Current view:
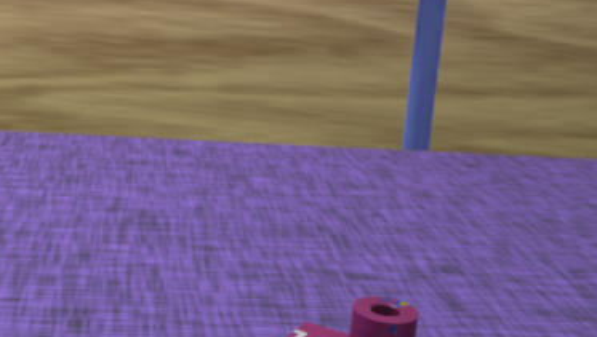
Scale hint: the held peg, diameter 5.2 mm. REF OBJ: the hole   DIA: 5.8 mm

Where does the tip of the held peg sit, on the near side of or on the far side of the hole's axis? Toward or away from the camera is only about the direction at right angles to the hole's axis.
far side

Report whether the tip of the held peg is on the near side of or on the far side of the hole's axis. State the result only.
far side

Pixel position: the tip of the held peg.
[415, 148]

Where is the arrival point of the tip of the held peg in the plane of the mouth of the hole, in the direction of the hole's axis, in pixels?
[396, 293]

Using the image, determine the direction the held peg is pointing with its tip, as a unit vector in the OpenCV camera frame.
[-0.07, 0.97, 0.23]

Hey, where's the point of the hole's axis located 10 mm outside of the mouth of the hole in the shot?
[391, 261]

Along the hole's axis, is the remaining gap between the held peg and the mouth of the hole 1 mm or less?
no

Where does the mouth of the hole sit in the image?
[385, 309]

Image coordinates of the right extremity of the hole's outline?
[400, 311]

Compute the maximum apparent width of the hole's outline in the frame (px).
30 px

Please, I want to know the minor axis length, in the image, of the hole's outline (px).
11 px
